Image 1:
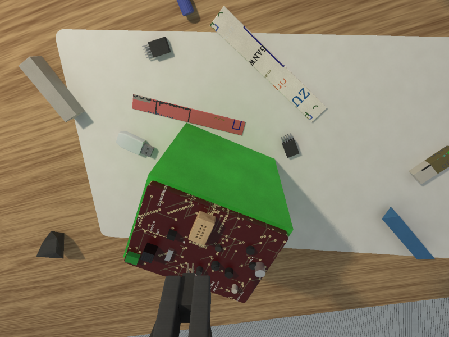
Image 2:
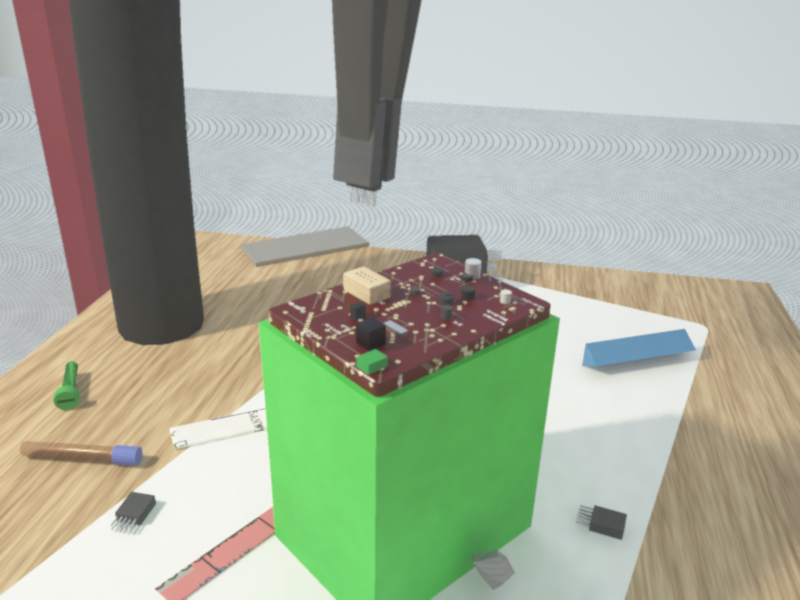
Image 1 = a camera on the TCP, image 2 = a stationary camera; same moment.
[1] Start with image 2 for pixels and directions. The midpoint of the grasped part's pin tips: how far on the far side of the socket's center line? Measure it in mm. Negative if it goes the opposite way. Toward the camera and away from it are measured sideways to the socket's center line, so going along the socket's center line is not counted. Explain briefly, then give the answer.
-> Image 2: tip at (362,204), socket at (366,276)
Image 1: tip at (191,270), socket at (201,232)
Let g be the gap along the axis, d the offset away from image 2's camera, and s the offset to the right in image 2
s ≈ -1.9 mm
In image 2 it looks 30.7 mm out along the axis: 0.91 g + 0.42 d = 30.7
In image 1 it looks 20.2 mm out along the axis: 0.65 g - 0.51 d + 0.57 s = 20.2
Solving: g = 33.4 mm, d = 0.8 mm
=> +0.8

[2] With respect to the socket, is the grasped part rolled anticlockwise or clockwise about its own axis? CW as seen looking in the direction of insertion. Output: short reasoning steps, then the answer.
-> Across its tip, its midline runs from (351,201) to (373,206)
Matched to the socket, that would run from (354,200) to (370,207)
So it's rolled about 22° anticlockwise
=> Anticlockwise
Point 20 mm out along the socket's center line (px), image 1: (195,254)
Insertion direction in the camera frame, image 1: [0.07, -0.43, 0.90]
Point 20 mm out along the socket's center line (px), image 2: (366,234)
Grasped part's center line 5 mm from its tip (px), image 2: (363,192)
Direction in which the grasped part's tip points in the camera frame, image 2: [-0.10, 0.91, 0.41]
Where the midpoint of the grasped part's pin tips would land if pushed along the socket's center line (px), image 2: (362,275)
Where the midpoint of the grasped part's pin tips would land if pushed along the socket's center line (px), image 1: (200,229)

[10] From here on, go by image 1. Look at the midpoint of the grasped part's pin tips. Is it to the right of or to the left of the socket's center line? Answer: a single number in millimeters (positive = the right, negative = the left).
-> -0.6

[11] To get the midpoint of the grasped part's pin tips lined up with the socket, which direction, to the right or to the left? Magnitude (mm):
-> Right, 0.6 mm

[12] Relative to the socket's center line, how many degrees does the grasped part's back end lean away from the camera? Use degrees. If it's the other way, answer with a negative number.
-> +1
